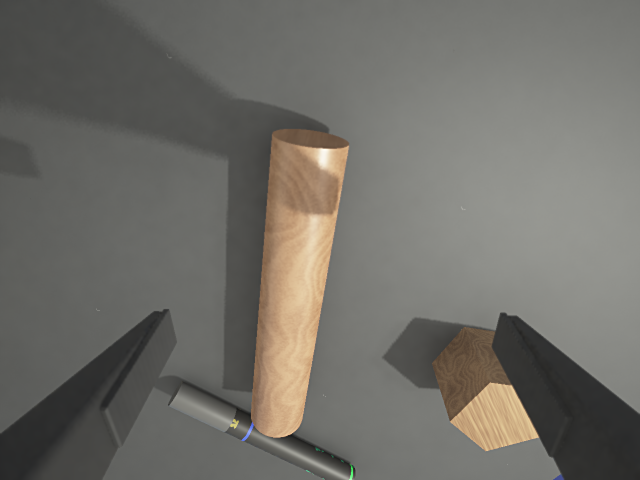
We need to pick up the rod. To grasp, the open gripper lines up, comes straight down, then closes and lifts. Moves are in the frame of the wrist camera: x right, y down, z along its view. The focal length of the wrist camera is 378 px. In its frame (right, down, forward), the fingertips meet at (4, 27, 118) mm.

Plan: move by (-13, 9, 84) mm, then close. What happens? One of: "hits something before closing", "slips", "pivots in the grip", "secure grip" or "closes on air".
secure grip

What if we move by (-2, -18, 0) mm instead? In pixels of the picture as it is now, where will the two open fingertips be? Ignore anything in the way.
(167, 268) and (488, 270)

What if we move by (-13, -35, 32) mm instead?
(173, 221) and (425, 222)

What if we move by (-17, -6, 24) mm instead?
(154, 294) and (420, 297)

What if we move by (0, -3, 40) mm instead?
(210, 297) and (450, 299)

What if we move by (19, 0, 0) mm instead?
(233, 325) and (556, 329)

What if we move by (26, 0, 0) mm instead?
(255, 325) and (578, 329)

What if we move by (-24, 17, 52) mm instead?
(164, 337) and (385, 340)
